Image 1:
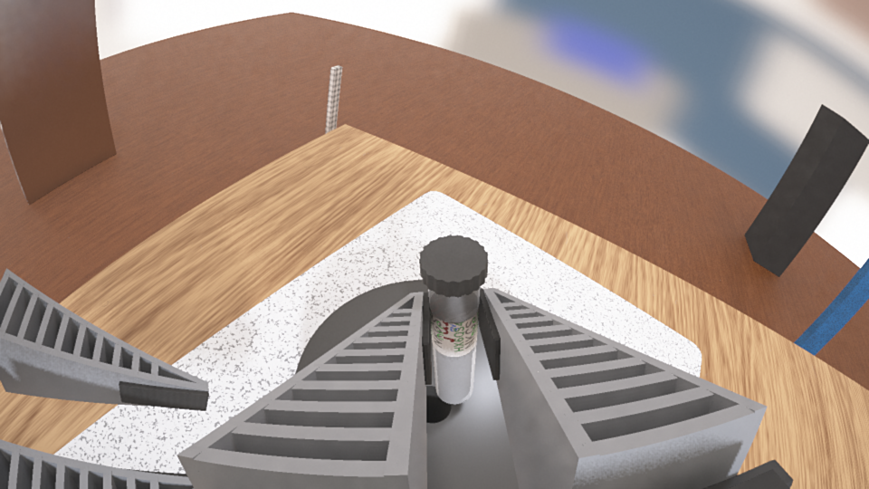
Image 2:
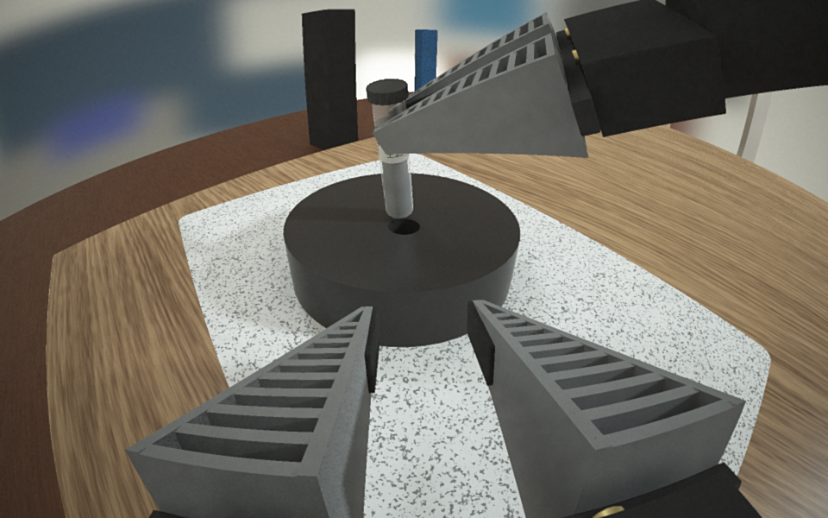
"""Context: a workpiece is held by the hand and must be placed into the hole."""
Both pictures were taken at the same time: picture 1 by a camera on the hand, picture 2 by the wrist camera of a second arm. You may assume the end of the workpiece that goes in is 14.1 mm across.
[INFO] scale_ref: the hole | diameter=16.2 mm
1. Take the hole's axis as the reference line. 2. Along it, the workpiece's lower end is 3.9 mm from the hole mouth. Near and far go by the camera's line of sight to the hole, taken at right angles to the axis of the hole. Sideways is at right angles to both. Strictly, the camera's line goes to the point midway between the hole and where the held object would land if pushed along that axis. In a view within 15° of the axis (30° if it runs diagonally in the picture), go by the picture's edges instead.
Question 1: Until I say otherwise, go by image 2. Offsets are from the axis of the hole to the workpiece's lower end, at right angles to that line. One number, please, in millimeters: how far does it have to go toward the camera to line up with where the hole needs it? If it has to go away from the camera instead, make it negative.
+9.9 mm
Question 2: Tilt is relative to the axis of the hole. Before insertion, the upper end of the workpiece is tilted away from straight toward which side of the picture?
Left
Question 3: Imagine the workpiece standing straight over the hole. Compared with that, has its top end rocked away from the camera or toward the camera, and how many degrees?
Toward the camera, 13 degrees.
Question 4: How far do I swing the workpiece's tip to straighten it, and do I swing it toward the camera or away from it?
13°, toward the camera
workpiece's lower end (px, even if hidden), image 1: (454, 389)
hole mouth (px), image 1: (430, 404)
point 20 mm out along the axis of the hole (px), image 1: (441, 378)
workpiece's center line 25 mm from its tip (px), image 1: (454, 353)
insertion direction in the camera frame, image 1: [-0.20, 0.74, 0.64]
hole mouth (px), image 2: (403, 226)
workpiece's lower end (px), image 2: (399, 210)
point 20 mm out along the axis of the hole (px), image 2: (404, 190)
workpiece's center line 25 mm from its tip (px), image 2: (395, 170)
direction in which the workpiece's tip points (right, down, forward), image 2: [0.07, 0.67, 0.74]
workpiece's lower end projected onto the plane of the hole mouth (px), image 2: (399, 217)
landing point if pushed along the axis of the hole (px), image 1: (452, 393)
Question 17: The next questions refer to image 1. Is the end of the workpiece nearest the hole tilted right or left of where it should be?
right
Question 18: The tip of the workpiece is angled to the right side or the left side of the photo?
It is angled to the right side.
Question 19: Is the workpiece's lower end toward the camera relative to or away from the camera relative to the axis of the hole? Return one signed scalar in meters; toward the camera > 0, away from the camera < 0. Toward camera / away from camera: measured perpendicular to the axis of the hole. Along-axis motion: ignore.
-0.0084
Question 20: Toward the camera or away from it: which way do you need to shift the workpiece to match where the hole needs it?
Toward
